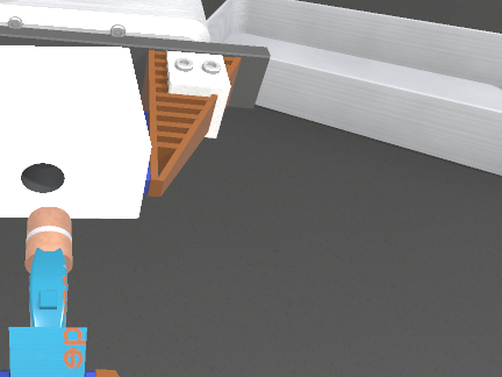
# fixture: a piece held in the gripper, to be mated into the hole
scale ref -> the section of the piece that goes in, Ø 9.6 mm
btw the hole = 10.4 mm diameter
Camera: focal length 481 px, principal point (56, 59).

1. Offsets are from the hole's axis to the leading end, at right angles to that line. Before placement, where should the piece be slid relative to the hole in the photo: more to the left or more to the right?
It should be slid more to the left.
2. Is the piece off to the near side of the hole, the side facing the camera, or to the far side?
far
